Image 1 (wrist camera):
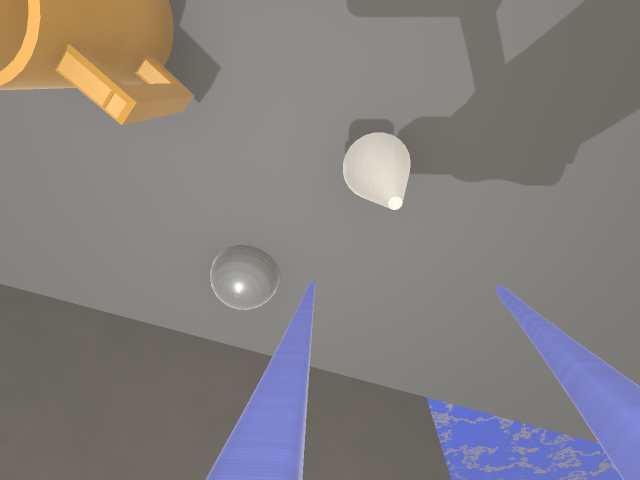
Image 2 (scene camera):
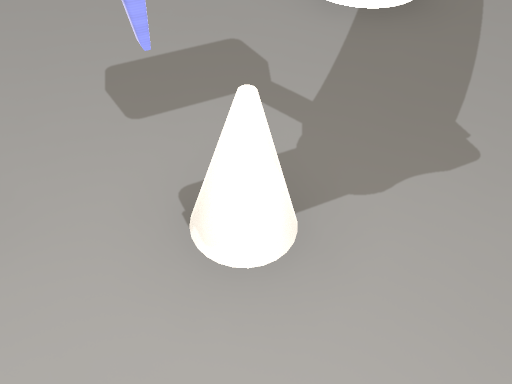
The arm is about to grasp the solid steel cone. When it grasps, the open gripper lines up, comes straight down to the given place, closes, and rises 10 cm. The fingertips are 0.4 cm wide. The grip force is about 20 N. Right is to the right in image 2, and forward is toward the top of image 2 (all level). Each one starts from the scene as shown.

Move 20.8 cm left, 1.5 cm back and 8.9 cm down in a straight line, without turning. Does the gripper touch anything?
Yes.

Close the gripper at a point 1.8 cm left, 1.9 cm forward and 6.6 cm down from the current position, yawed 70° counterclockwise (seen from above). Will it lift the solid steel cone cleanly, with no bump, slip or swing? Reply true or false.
false

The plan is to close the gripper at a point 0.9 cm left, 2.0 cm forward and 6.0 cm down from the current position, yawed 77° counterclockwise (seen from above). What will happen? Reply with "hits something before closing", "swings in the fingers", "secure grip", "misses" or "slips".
secure grip

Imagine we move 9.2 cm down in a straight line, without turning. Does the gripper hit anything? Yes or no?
No
